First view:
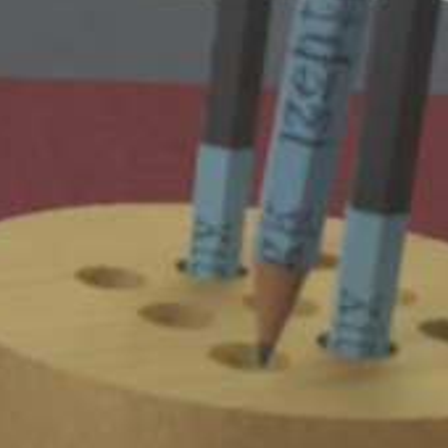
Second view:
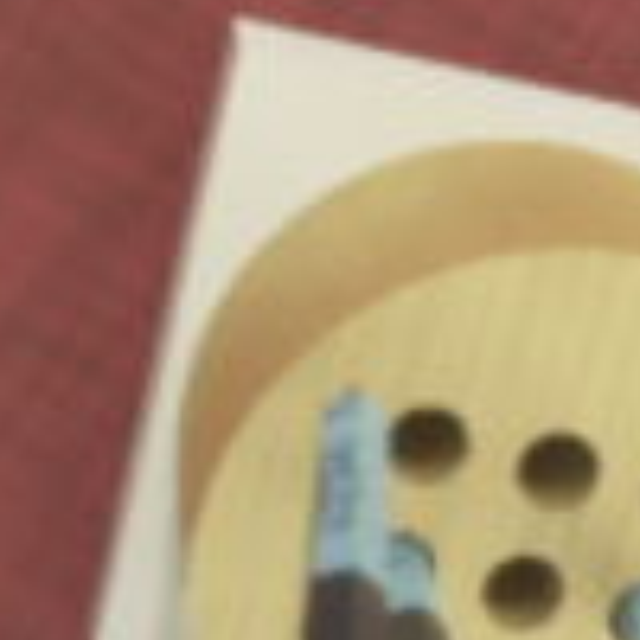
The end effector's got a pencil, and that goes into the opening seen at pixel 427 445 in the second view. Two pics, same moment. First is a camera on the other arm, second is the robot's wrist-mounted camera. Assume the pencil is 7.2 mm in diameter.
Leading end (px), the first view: (262, 366)
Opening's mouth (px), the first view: (250, 357)
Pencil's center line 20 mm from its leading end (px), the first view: (297, 184)
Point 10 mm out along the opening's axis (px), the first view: (262, 269)
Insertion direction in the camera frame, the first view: [-0.06, 0.93, 0.37]
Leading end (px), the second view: (353, 385)
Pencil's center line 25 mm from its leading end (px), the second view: (350, 469)
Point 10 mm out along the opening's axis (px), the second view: (439, 482)
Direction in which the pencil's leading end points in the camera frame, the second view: [0.00, -0.26, 0.97]
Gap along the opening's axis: 3.1 mm
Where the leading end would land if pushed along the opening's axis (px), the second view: (350, 375)
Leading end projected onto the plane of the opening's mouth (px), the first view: (258, 394)
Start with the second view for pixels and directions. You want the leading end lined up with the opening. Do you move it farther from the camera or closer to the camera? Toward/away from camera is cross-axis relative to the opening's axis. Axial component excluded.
Farther
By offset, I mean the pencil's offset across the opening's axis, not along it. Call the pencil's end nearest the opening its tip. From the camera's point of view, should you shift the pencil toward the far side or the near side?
The far side
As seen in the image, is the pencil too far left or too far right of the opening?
Too far left
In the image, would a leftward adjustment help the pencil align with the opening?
No
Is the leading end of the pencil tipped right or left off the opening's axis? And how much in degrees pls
5 deg right
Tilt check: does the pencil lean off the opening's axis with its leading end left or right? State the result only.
Right
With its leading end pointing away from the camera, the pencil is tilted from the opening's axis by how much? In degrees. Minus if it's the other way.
4
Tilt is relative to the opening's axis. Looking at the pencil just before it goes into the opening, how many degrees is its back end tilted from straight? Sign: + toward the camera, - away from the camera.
+4°
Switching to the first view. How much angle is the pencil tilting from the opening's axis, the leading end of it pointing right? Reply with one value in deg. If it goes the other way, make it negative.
-3
